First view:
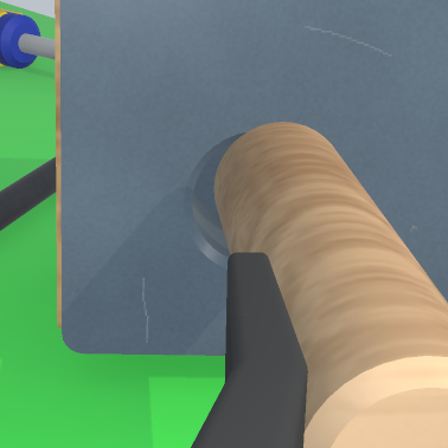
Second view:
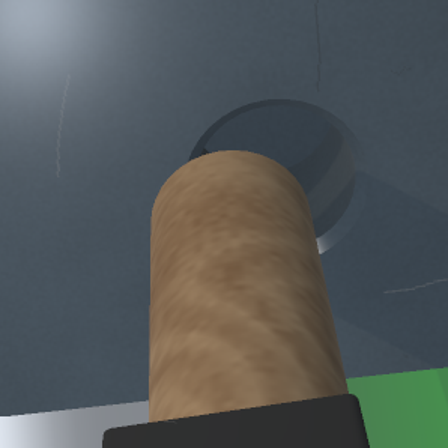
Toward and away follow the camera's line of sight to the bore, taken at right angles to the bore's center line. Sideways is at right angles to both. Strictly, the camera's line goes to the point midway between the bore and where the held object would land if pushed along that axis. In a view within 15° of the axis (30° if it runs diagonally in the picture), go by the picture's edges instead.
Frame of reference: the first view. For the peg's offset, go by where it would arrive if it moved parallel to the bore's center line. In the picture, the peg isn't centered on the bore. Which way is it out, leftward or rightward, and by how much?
Rightward, 4 mm
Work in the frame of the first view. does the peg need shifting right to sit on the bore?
no
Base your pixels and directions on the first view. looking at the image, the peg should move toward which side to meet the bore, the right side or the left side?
the left side
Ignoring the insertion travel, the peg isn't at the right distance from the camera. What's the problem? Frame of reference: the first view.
It's too close to the camera.
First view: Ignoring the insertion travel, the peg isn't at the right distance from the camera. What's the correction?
Move it farther from the camera.
